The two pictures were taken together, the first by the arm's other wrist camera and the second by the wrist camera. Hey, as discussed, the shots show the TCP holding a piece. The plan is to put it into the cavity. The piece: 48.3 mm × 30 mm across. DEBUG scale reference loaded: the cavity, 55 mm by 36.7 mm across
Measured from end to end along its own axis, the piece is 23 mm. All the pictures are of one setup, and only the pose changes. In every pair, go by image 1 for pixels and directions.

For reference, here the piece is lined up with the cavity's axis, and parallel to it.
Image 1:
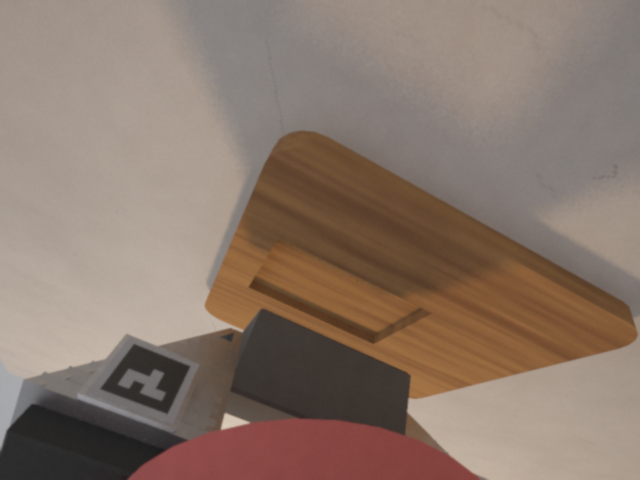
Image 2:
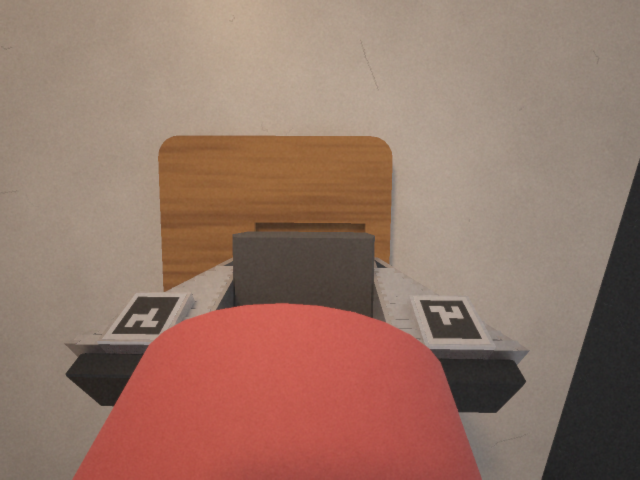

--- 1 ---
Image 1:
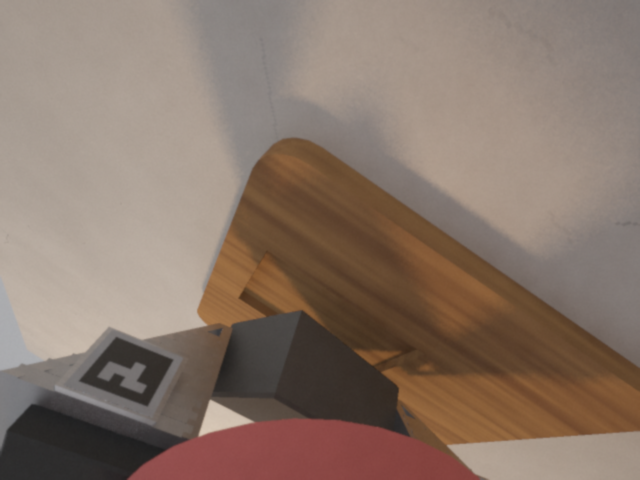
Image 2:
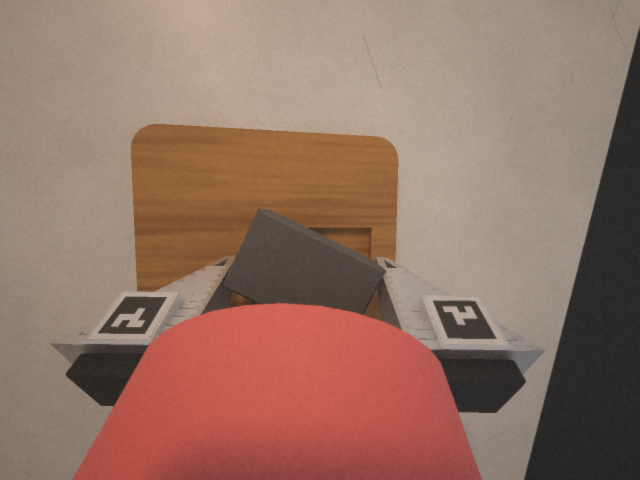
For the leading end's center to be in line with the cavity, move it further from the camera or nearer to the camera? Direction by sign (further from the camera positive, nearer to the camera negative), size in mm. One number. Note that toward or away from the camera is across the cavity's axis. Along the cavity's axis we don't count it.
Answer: -2.6
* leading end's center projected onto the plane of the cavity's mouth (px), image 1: [328, 331]

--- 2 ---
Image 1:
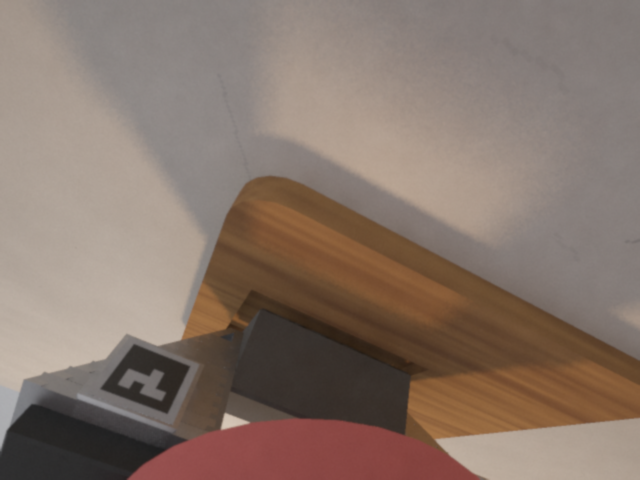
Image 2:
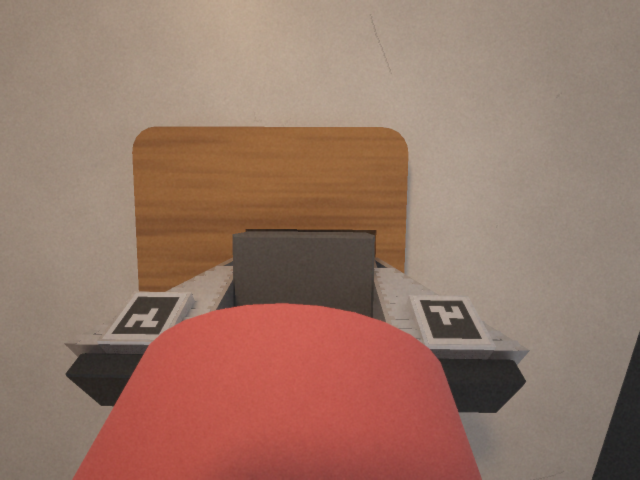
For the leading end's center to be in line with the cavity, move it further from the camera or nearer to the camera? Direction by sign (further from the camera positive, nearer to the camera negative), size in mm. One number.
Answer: -2.7
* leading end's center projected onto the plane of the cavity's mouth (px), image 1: [318, 352]
